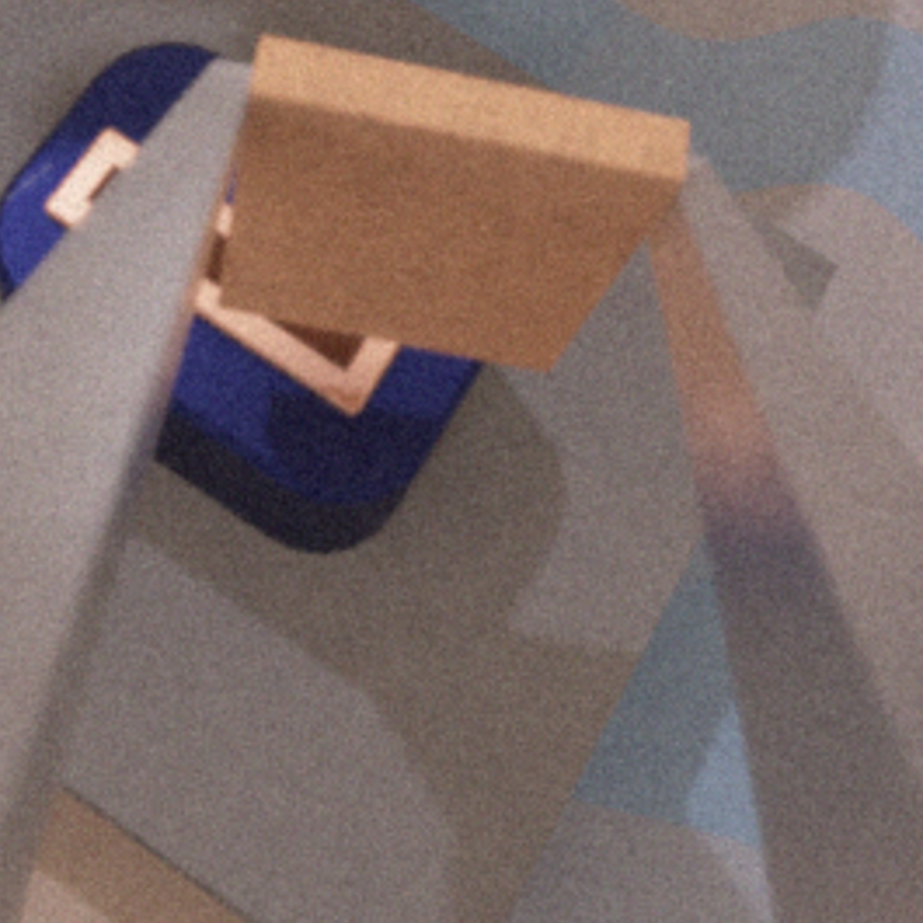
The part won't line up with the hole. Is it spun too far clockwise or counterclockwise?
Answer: It's spun 22.7° too far counterclockwise.
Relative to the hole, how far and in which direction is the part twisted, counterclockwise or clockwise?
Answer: It's twisted 22.7° counterclockwise.
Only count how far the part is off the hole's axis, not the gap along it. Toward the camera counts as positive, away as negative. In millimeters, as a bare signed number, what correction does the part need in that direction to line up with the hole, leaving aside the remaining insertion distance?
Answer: -5.9
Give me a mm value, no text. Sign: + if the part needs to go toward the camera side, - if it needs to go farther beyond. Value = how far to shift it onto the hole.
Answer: -5.9
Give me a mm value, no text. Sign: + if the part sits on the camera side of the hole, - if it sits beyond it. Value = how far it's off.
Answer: 5.9
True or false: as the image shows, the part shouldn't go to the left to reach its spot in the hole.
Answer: False
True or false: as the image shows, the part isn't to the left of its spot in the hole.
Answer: True
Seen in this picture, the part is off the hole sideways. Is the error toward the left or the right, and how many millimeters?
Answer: Toward the right, 17.9 mm
